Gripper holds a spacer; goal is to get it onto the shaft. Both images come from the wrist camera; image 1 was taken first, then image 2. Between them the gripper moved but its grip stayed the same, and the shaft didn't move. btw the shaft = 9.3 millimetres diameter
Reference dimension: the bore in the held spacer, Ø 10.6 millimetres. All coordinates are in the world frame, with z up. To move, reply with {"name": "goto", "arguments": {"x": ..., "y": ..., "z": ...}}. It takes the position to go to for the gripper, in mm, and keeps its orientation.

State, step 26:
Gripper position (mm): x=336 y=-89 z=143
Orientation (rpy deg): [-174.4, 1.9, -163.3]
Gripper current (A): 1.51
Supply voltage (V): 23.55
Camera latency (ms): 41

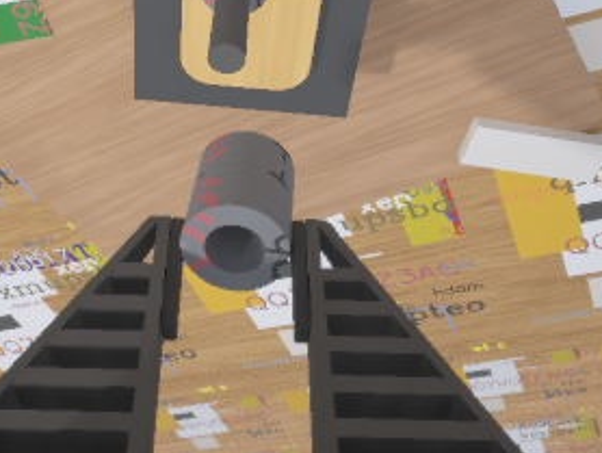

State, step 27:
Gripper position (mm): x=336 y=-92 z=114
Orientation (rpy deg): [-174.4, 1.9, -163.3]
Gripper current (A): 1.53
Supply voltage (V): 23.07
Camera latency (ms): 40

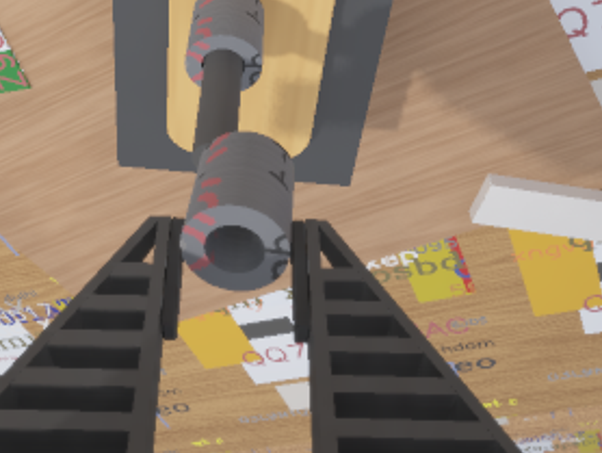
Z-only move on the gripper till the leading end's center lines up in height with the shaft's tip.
{"name": "goto", "arguments": {"x": 336, "y": -92, "z": 108}}

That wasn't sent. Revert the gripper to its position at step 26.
{"name": "goto", "arguments": {"x": 336, "y": -89, "z": 143}}
